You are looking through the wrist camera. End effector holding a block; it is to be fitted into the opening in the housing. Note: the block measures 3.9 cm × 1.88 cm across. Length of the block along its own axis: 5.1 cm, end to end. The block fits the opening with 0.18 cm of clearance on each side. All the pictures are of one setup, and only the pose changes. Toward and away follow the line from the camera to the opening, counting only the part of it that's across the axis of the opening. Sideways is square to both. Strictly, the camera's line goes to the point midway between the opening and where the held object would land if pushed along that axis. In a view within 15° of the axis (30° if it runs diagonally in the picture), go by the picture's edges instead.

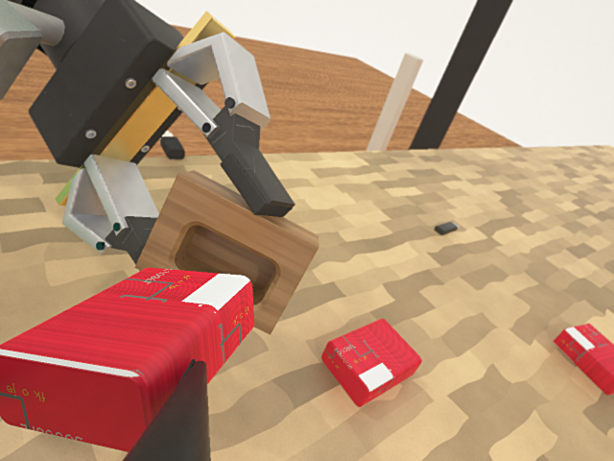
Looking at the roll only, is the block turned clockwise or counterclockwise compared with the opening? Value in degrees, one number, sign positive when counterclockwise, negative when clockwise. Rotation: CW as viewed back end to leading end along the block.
29

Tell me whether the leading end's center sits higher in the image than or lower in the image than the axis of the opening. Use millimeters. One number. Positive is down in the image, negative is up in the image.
-3

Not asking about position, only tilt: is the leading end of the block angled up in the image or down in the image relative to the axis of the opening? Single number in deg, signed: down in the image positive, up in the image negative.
-3

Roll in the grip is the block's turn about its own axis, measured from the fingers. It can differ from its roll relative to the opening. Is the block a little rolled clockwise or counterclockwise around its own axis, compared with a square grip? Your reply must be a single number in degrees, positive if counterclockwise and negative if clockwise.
0
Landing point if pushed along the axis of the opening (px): (227, 260)
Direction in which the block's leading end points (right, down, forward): [0.26, -0.25, 0.93]

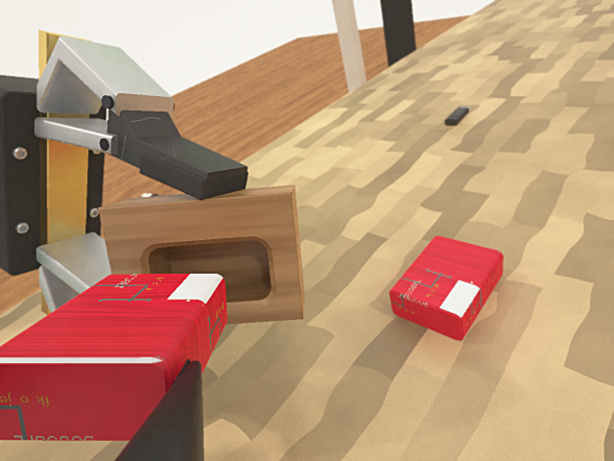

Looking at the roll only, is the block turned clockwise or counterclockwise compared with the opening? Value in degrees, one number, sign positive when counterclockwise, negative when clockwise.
-4

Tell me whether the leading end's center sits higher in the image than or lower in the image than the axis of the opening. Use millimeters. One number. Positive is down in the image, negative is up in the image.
4

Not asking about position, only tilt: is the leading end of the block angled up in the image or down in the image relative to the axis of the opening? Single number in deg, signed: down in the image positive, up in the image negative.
0

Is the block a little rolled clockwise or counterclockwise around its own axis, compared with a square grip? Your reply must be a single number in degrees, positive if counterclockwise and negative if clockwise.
0
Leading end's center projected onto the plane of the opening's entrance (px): (179, 287)
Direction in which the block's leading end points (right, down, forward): [0.01, -0.22, 0.97]

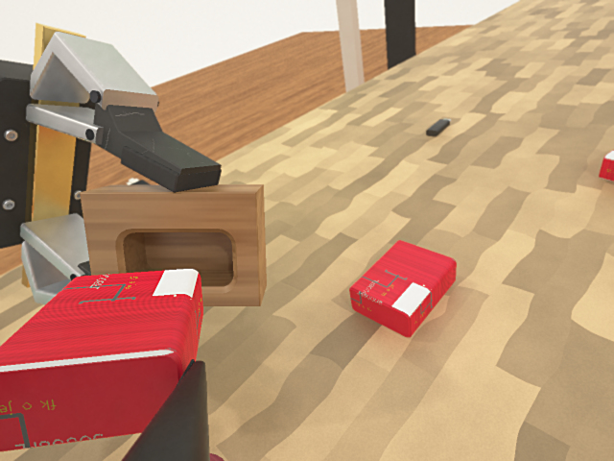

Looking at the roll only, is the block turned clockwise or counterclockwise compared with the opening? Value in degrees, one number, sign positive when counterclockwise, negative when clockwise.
0

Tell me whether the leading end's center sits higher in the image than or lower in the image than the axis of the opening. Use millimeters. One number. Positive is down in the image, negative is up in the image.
4

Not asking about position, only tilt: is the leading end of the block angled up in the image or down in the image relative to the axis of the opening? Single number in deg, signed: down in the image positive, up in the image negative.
-1

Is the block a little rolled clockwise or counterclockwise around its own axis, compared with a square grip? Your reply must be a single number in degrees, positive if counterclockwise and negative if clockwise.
0
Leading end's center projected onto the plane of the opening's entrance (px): (169, 271)
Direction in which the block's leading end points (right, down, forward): [-0.18, -0.24, 0.95]

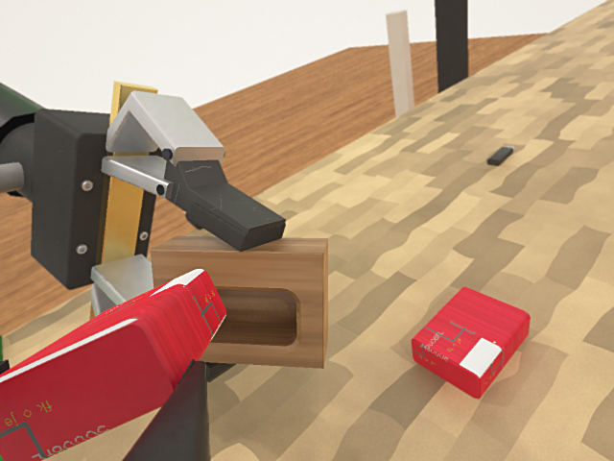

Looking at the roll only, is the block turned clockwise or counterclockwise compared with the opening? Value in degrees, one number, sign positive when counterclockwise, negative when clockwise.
24

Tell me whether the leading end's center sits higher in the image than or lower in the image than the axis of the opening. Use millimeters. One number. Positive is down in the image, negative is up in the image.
-11

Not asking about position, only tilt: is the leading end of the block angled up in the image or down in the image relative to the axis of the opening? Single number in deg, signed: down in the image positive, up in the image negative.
6

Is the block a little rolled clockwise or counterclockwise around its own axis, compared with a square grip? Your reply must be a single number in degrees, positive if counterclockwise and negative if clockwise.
24
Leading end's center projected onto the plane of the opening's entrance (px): (191, 291)
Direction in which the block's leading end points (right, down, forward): [-0.01, -0.10, 0.99]

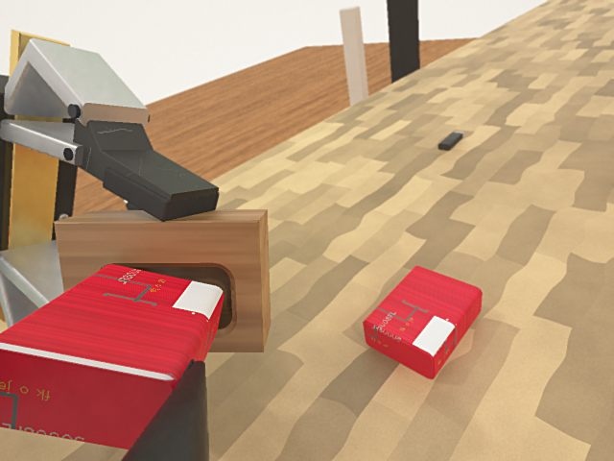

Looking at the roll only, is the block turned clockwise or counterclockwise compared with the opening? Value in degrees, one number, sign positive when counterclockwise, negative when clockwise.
-14

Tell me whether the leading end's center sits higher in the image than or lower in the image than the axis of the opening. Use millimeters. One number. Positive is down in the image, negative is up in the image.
-1

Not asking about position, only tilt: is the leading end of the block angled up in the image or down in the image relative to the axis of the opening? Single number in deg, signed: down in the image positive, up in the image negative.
-1

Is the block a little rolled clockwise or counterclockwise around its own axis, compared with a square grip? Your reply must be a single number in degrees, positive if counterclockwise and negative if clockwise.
-14
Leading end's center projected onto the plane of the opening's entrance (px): (164, 298)
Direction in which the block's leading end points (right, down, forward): [-0.02, -0.22, 0.98]

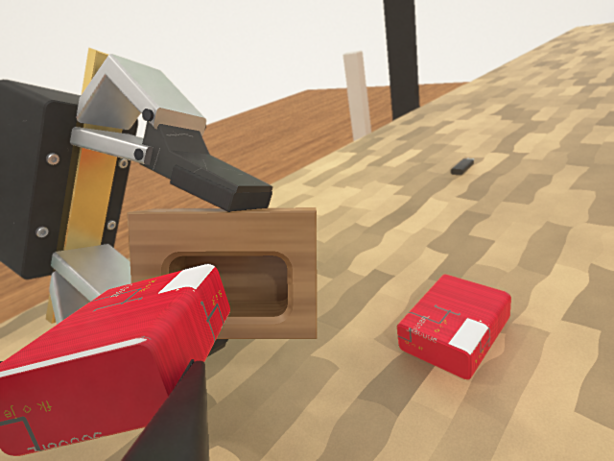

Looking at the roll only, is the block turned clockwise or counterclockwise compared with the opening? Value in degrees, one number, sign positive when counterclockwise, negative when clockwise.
14

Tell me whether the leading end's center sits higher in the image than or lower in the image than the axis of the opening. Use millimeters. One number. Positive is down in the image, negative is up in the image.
2

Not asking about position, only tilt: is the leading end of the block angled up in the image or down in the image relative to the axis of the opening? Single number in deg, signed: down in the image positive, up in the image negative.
-6

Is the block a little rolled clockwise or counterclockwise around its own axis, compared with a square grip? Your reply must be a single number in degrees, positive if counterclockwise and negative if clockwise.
14
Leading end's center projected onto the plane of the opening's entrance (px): (180, 293)
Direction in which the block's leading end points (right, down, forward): [0.02, -0.20, 0.98]

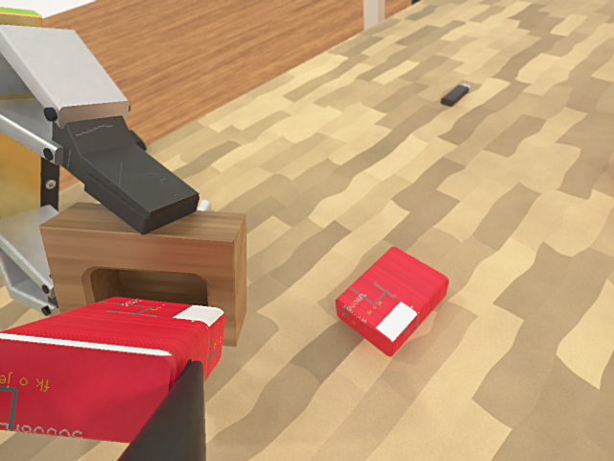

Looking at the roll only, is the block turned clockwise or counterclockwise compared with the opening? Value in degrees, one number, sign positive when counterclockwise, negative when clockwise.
-2

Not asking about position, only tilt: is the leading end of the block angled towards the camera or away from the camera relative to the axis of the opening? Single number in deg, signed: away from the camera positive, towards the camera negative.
23

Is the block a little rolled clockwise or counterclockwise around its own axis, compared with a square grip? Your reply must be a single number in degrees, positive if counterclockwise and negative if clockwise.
-7
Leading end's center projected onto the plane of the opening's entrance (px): (180, 302)
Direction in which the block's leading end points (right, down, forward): [-0.01, 0.02, 1.00]

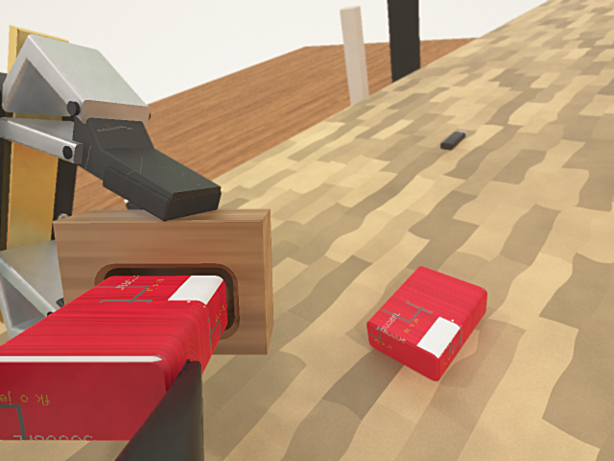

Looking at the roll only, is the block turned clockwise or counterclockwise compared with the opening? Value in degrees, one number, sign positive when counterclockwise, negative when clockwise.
0

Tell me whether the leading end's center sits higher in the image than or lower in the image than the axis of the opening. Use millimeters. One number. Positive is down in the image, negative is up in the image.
0

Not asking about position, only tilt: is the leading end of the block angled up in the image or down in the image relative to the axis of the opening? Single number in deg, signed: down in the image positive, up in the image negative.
0

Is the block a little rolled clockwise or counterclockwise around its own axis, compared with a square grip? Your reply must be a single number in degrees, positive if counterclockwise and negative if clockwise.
0
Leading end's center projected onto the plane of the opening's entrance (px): (167, 302)
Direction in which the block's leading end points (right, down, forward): [0.02, -0.20, 0.98]
